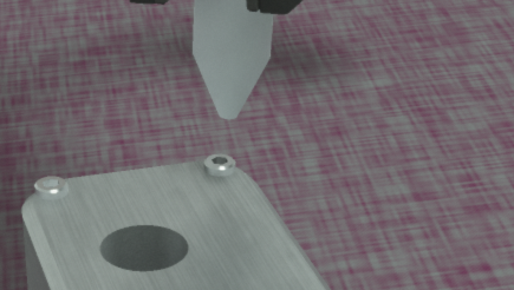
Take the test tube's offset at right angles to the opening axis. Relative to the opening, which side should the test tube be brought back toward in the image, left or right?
Left
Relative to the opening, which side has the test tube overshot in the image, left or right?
Right
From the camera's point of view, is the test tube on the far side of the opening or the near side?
The far side
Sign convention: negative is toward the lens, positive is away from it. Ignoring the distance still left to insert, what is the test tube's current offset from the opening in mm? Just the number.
25
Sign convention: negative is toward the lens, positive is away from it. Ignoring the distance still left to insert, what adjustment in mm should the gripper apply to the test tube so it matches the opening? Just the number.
-25
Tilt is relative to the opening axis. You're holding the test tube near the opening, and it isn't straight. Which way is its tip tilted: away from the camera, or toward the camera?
away
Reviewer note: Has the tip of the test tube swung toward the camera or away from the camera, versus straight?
The tip has swung 3° away from the camera.
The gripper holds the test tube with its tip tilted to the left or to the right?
The tip is tilted to the left.
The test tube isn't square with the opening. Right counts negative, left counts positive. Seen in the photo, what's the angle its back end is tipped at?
-2°
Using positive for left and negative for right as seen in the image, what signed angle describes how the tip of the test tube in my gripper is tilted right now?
2°
